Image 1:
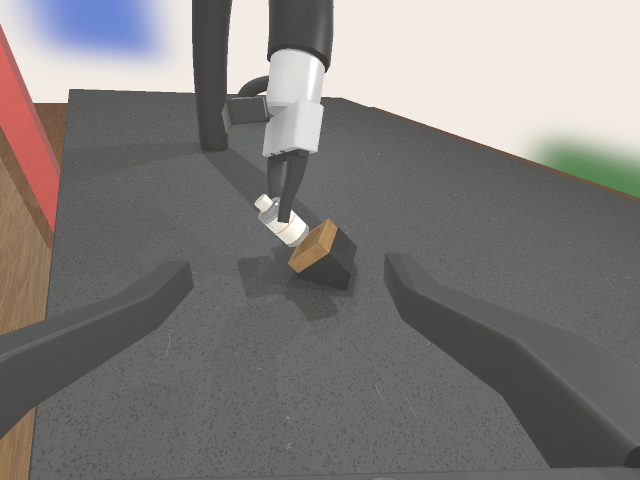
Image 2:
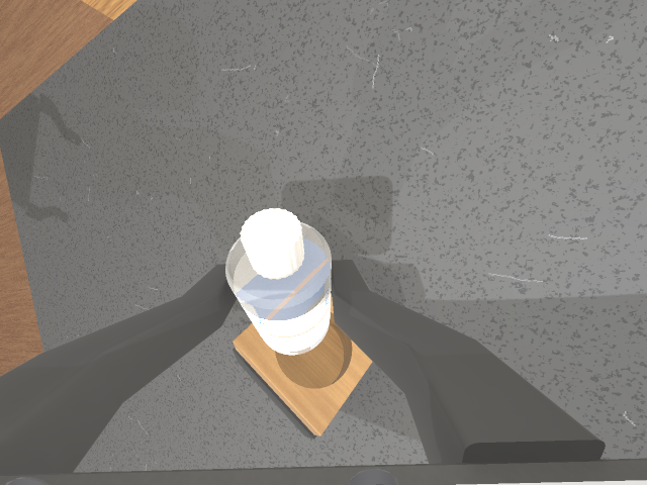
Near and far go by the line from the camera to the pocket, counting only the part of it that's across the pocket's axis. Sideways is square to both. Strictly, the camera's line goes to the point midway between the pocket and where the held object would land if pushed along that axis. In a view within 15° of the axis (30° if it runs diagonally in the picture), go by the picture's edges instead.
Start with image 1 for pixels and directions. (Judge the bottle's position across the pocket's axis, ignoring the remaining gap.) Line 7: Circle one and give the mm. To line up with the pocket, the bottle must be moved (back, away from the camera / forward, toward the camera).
Back, away from the camera, 11.9 mm
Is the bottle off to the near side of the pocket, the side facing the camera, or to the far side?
near
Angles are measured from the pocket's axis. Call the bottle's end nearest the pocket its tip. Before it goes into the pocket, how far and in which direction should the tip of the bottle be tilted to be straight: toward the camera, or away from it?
11° toward the camera
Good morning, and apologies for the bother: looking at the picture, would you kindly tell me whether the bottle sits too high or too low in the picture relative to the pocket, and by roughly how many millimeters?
Too low, by 6.5 mm
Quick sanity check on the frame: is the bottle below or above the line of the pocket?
Below
